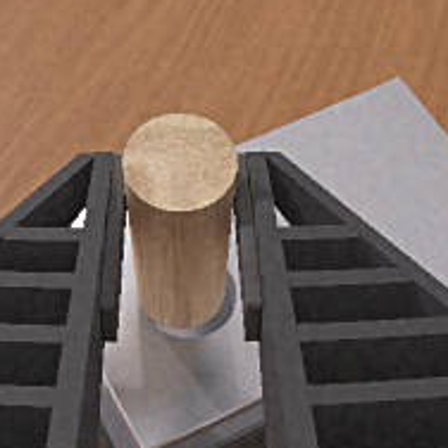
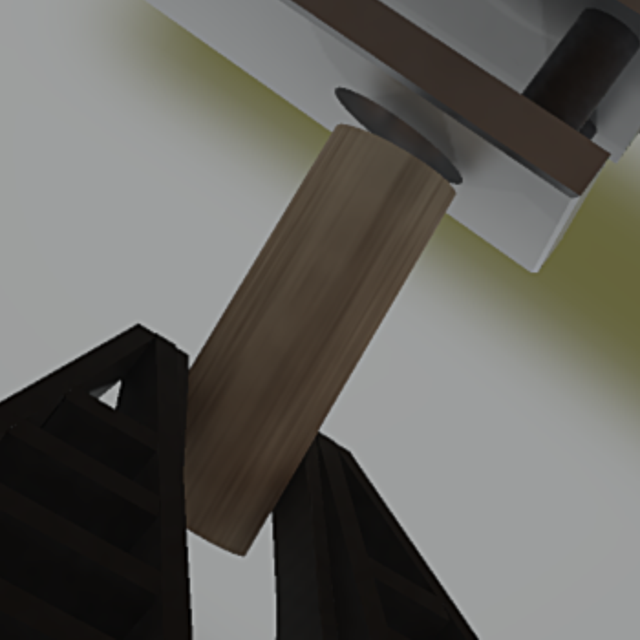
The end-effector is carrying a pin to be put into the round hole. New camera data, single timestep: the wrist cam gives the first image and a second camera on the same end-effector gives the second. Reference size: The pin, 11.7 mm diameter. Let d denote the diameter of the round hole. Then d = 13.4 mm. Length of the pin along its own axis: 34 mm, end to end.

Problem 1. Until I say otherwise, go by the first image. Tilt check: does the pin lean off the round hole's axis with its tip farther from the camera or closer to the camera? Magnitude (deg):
4° farther
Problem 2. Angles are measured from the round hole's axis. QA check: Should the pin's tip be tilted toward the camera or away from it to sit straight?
The tip should be tilted 4° toward the camera.
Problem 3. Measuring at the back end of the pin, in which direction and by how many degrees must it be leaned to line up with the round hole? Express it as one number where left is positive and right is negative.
-5°
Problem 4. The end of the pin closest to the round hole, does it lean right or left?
It leans right.
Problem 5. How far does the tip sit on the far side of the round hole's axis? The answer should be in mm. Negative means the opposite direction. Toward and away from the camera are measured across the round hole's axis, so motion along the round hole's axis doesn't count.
0
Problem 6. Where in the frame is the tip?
(180, 288)
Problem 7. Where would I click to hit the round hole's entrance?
(187, 292)
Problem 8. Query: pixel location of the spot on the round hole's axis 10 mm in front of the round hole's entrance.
(195, 259)
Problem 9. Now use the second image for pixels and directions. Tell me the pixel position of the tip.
(395, 160)
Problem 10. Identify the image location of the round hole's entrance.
(397, 136)
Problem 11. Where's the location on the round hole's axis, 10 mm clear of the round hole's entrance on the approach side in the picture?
(327, 229)
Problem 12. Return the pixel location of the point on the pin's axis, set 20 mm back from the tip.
(274, 365)
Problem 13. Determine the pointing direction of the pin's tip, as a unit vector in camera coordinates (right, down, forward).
[0.52, -0.84, 0.14]
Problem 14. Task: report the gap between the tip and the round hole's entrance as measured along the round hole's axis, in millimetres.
2
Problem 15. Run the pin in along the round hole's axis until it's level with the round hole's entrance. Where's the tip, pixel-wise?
(407, 144)
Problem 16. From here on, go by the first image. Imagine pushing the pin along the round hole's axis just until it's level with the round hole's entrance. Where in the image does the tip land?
(179, 294)
